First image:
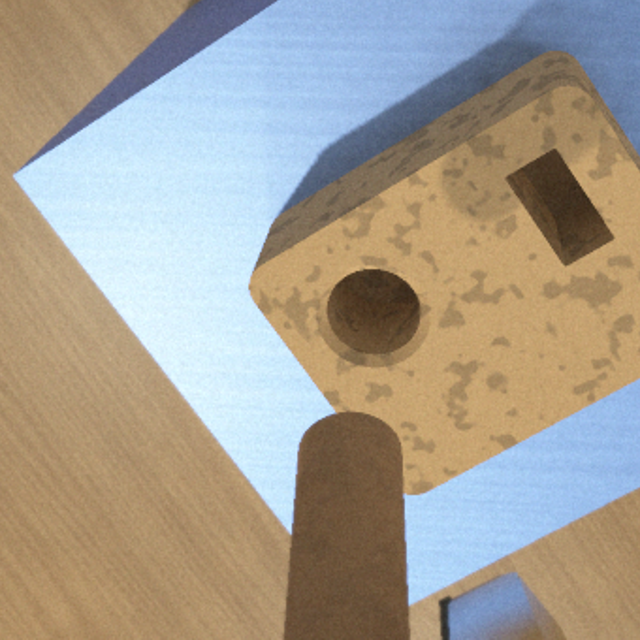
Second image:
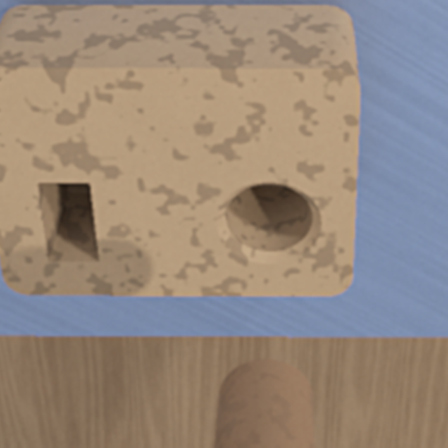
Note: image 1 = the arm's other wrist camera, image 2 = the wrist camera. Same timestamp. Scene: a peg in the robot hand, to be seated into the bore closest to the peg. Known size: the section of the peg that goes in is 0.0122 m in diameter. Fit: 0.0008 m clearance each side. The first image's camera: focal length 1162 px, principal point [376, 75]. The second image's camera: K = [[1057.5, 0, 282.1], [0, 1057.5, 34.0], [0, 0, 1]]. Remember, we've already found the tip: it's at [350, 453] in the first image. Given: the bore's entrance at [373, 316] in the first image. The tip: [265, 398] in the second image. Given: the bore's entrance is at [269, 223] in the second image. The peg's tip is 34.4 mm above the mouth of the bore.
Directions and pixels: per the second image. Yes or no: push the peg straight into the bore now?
No. Tilt the peg's back end 9 degrees away from the camera, pivoting on its tip. Then push it straight in.
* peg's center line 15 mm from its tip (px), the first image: [348, 552]
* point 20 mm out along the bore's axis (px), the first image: [362, 389]
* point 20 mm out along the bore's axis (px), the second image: [266, 316]
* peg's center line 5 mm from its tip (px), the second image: [265, 425]
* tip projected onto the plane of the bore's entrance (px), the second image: [270, 225]
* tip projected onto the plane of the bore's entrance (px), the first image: [371, 315]
